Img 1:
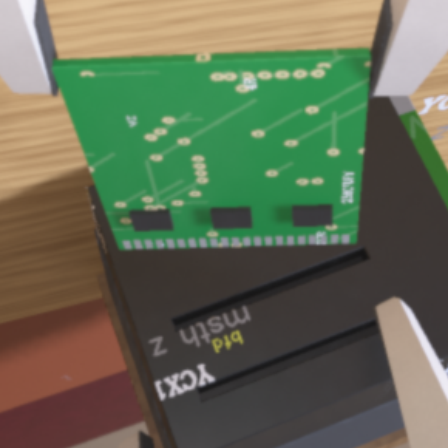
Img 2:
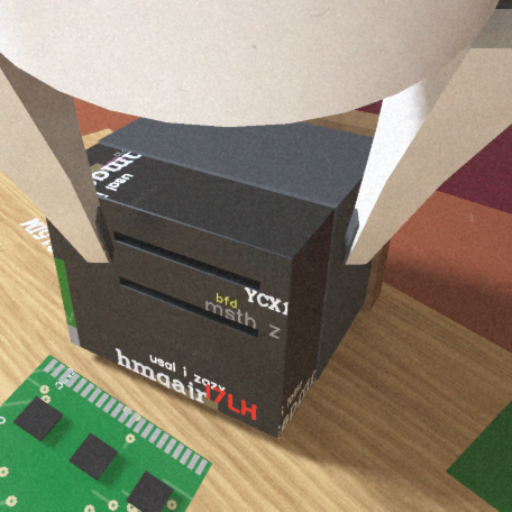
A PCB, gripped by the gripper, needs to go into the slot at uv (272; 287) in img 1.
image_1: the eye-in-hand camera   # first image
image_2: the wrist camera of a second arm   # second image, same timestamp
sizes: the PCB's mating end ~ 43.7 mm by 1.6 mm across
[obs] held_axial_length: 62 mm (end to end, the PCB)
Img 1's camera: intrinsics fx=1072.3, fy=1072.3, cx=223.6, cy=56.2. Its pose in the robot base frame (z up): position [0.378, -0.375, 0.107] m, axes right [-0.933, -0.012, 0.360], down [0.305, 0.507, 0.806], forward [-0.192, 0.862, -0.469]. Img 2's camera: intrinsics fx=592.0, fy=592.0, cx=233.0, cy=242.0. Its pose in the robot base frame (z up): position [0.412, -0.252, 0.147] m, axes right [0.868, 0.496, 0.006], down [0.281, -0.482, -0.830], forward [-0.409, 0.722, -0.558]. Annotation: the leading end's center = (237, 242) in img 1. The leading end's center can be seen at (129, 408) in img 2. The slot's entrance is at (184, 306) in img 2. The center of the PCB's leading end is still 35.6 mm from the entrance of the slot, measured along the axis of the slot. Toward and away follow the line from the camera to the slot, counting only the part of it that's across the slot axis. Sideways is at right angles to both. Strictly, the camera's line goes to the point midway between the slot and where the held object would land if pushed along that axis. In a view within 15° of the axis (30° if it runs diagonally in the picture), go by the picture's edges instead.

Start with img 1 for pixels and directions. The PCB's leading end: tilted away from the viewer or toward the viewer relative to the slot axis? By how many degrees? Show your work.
Leading end at (237, 242)
50 mm back along its center line: (216, 103)
If it were straight, that would be at (245, 119)
The difference has a component of 13.8 px away from the viewer
At about 6.1 px/mm, that's 13.8 / 6.1 = 2.3 mm
Its back end leans asin(2.3 / 50) = 3° that way, so its leading end points toward the viewer
Answer: 3° toward
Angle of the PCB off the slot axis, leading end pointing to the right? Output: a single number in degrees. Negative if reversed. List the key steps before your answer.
Leading end at (237, 242)
50 mm back along its center line: (216, 103)
If it were straight, that would be at (245, 119)
The difference has a component of 30.5 px to the left
At about 6.86 px/mm, that's 30.5 / 6.86 = 4.4 mm
Its back end leans asin(4.4 / 50) = 5° that way, so its leading end points to the right
Answer: 5
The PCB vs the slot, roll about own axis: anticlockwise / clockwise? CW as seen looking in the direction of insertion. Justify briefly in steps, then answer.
Across its leading end, its midline runs from (121, 245) to (354, 239)
Matched to the slot, that would run from (127, 285) to (343, 201)
So it's rolled about 21° clockwise
Answer: clockwise
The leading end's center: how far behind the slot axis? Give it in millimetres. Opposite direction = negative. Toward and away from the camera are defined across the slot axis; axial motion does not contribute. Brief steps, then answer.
Img 1: leading end at (237, 242), slot at (272, 287)
Img 2: leading end at (129, 408), slot at (184, 306)
Let g be the gap along the axis, d the offset away from img 1's camera, and s the offset to the right in img 1
s ≈ -7.9 mm
In img 1 it looks 7.0 mm out along the axis: 0.32 g + 0.95 d + 0.05 s = 7.0
In img 2 it looks 24.7 mm out along the axis: 0.78 g + 0.62 d + 0.07 s = 24.7
Solving: g = 35.8 mm, d = -4.3 mm
Answer: -4.3
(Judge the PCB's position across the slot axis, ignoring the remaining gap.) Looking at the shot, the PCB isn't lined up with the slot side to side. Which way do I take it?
Right
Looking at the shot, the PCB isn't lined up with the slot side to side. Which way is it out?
Left
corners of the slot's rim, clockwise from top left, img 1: (171, 318), (364, 246), (369, 258), (176, 330)
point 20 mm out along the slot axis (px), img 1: (277, 255)
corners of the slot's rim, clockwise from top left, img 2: (118, 276), (257, 330), (257, 338), (119, 284)
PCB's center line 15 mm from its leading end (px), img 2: (87, 464)
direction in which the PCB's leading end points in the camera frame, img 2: [0.44, -0.56, 0.70]
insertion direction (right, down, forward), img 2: [0.50, -0.48, 0.72]
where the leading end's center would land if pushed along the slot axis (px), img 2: (212, 317)
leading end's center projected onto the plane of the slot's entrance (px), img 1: (233, 302)
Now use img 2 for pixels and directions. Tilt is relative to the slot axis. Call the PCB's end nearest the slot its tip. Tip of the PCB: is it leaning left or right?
Left.
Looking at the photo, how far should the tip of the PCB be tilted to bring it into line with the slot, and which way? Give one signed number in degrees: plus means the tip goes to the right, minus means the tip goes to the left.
5°
